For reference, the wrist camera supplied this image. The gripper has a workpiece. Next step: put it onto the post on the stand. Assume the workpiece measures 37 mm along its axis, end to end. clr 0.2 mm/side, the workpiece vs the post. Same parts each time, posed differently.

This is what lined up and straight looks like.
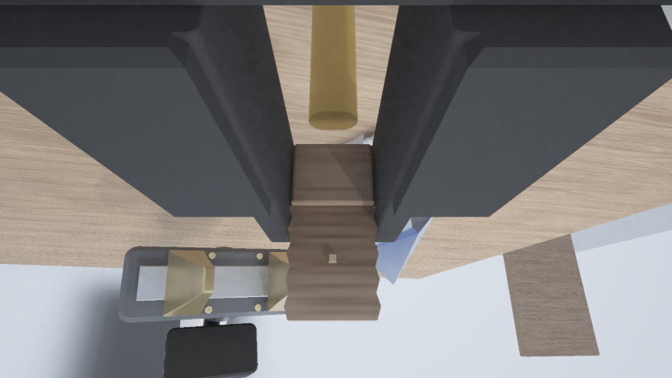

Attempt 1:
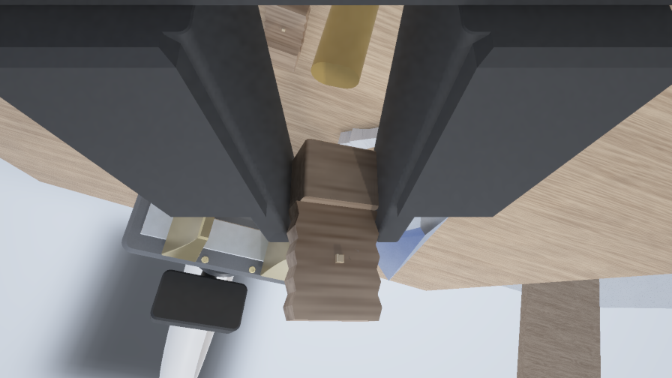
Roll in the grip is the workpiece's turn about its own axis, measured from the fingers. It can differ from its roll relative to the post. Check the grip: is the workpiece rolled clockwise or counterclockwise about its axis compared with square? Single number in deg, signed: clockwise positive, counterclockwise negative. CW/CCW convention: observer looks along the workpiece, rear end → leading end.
21
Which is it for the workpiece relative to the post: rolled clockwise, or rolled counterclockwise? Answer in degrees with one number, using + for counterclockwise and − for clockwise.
-21
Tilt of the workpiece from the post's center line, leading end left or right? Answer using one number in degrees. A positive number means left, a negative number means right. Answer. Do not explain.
13
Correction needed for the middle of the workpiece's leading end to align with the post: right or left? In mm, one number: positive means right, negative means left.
-4.9
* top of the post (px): (334, 75)
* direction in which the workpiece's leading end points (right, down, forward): [0.00, -0.93, 0.37]
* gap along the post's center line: 19.1 mm

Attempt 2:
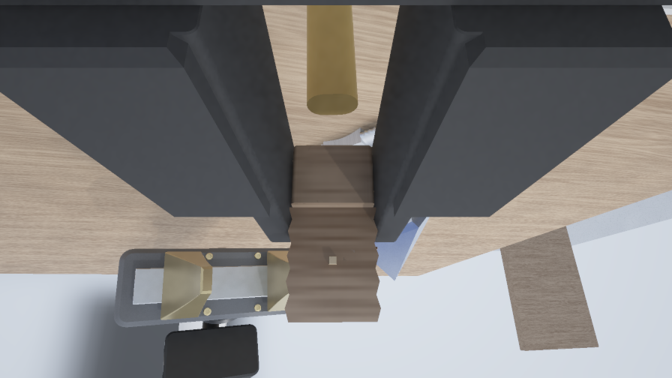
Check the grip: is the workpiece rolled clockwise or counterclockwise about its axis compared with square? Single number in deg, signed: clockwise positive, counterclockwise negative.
0
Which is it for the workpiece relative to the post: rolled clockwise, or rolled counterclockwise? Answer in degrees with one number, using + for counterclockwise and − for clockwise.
0
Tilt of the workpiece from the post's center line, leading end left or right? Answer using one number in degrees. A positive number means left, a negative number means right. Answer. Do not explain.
-2
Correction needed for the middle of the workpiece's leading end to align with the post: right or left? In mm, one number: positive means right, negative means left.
0.3
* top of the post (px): (332, 104)
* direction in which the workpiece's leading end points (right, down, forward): [0.00, -0.94, 0.34]
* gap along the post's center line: 11.7 mm
